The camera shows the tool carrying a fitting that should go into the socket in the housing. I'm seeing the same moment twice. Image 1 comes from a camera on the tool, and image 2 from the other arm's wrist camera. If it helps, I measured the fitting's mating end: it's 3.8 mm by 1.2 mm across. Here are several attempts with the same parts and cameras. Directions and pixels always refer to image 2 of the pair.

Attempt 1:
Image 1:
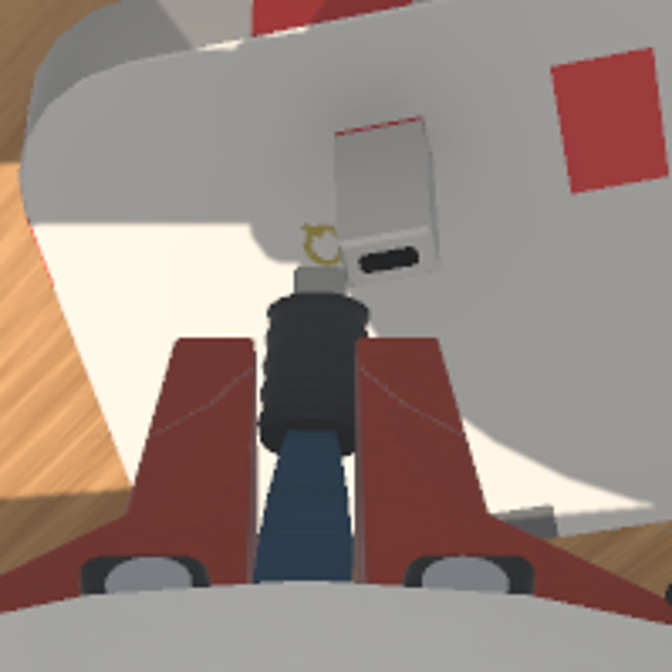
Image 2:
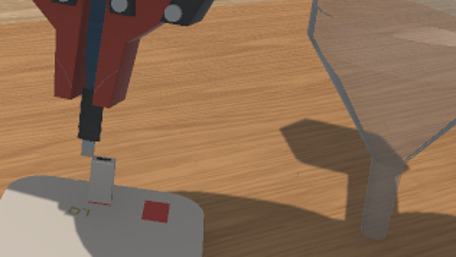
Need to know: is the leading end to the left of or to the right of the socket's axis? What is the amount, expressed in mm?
4.9 mm left
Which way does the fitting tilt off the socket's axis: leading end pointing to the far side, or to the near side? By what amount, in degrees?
7 degrees to the near side
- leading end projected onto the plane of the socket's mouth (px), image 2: (87, 156)
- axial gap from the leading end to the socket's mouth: 0.3 mm

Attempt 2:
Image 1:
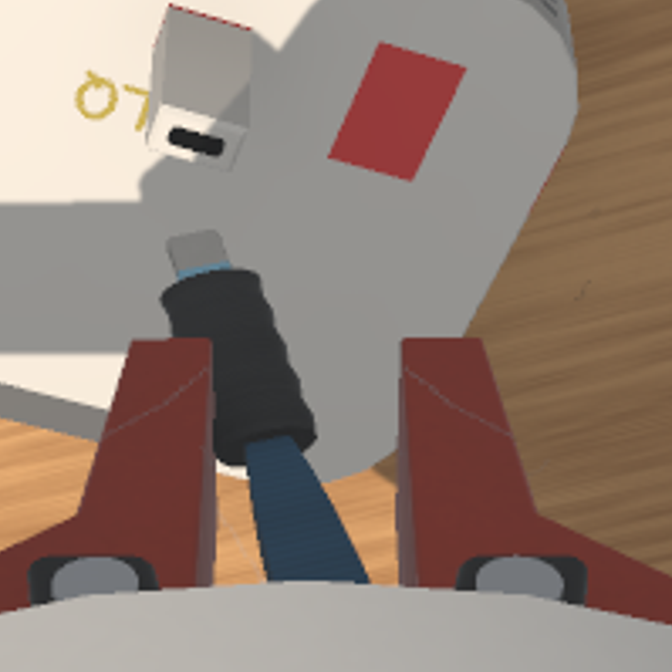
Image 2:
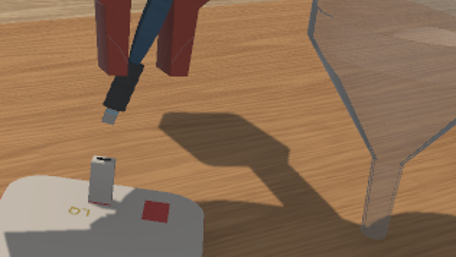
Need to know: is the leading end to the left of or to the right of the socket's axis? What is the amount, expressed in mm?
0.1 mm right
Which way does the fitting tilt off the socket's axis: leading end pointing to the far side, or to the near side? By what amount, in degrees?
1 degree to the far side
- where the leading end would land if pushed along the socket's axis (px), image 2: (104, 159)
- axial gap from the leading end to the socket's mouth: 11.7 mm
